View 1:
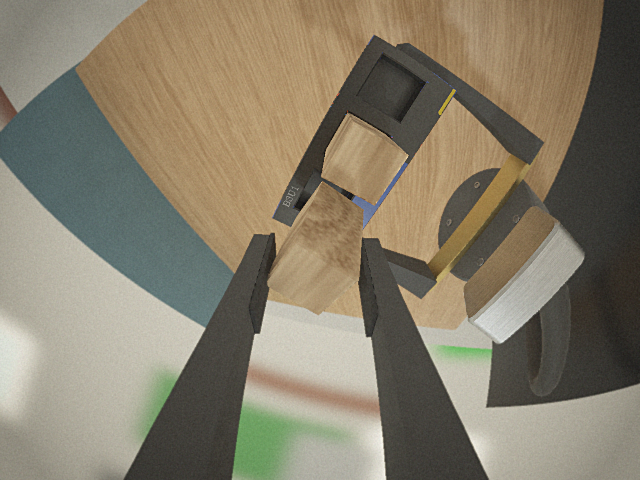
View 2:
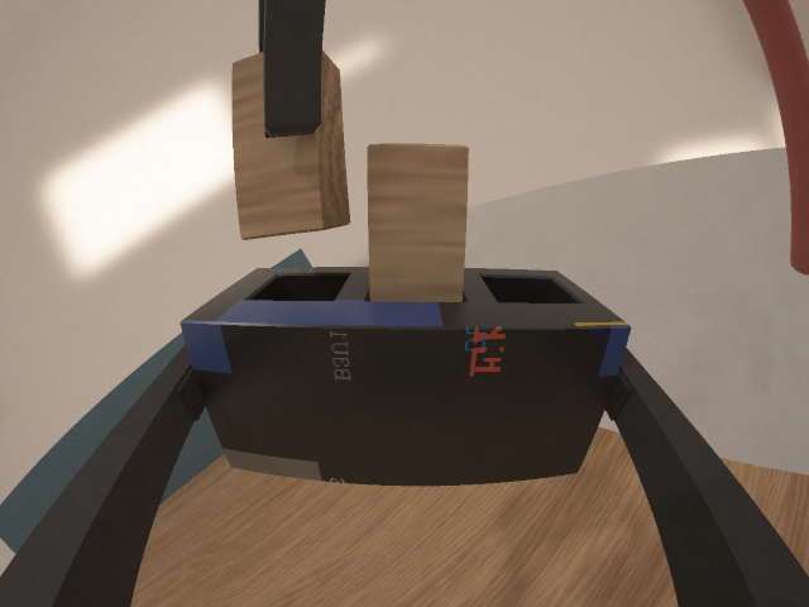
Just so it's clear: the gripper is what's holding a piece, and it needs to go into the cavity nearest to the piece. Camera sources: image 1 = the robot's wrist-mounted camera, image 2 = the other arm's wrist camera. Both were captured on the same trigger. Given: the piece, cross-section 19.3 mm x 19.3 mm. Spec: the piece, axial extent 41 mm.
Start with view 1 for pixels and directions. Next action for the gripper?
Swing the piece's tail end 6.2 degrees right and 2.0 degrees toward the camera, pivoting on its tip. Roll it 5.4 degrees counterclockwise, as seen from its tail end. Move the piece 2.4 mm left. Then push it straight in.
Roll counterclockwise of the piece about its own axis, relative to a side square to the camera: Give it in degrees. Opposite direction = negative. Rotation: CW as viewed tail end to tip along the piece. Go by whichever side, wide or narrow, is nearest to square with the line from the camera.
-19.3
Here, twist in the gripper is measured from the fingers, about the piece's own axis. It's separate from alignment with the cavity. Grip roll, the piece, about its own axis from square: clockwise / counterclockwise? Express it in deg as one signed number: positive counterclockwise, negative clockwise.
-31.1
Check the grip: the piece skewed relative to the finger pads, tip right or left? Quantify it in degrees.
Right, 9.3 degrees
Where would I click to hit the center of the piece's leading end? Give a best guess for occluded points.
(329, 212)
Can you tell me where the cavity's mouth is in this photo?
(324, 199)
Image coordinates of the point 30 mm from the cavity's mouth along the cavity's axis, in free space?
(321, 234)
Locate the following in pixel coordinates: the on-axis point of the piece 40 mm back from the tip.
(308, 280)
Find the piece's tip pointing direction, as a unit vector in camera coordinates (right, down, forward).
[0.17, -0.54, 0.82]
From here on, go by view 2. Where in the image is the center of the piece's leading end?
(299, 231)
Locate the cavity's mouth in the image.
(301, 285)
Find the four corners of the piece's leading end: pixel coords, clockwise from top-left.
(244, 240), (282, 232), (347, 224), (321, 230)
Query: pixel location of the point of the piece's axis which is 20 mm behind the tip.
(291, 145)
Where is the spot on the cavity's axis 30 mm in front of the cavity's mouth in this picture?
(293, 159)
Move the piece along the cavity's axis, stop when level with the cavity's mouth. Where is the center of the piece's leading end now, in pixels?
(303, 287)
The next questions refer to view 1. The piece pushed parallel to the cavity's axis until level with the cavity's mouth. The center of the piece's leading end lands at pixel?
(330, 199)
